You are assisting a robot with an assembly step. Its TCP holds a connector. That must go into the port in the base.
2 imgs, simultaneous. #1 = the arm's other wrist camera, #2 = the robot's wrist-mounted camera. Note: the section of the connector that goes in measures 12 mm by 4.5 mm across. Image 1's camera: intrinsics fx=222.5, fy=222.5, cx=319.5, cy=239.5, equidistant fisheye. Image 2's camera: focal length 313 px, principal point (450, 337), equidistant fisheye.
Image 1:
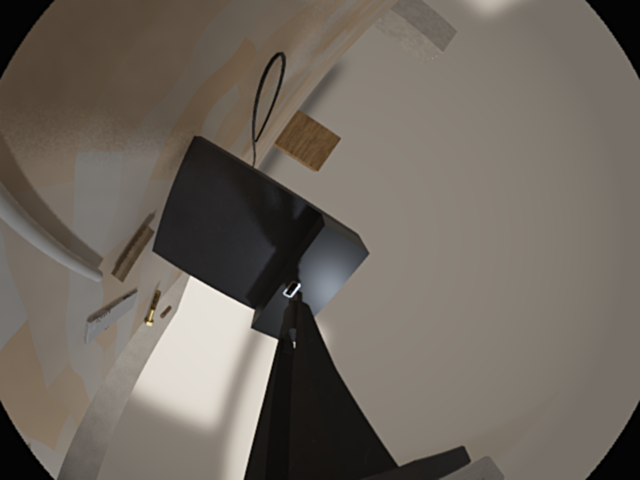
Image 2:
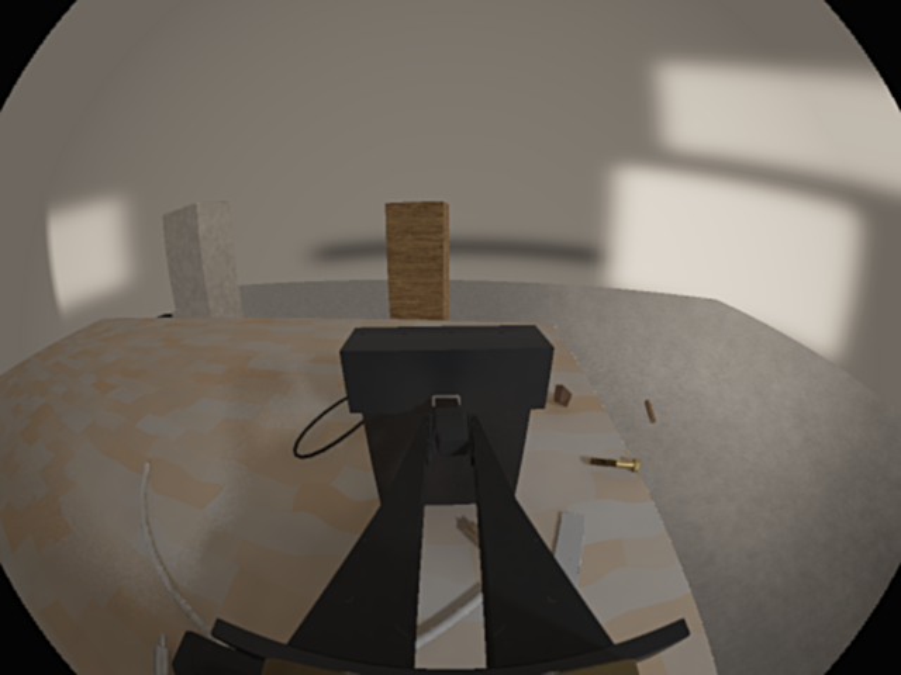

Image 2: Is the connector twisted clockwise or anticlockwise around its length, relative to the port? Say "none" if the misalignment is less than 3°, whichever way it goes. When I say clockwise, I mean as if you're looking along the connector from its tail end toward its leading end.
none
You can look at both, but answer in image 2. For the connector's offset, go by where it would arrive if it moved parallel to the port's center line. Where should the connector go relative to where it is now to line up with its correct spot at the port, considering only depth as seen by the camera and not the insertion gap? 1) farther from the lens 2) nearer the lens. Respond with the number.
1
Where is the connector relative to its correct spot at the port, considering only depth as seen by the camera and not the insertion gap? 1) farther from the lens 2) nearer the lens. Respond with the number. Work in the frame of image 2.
2
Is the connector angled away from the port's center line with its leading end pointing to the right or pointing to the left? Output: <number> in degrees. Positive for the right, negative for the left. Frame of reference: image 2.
-3
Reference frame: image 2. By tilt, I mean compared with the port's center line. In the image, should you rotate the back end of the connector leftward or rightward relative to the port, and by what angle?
Leftward, 3°
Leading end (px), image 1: (295, 296)
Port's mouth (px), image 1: (291, 289)
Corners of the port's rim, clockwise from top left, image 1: (293, 282), (299, 285), (290, 296), (284, 293)
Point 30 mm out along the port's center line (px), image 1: (290, 318)
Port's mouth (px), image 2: (446, 401)
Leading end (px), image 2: (446, 402)
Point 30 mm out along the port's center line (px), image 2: (448, 437)
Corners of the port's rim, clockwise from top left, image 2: (434, 397), (458, 396), (457, 404), (434, 405)
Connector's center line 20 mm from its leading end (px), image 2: (449, 425)
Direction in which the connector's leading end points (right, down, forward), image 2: [-0.10, -0.36, 0.93]
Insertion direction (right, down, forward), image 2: [-0.04, -0.37, 0.93]
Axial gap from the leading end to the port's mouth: 6.1 mm
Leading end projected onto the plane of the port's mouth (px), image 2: (445, 395)
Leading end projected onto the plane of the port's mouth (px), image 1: (295, 291)
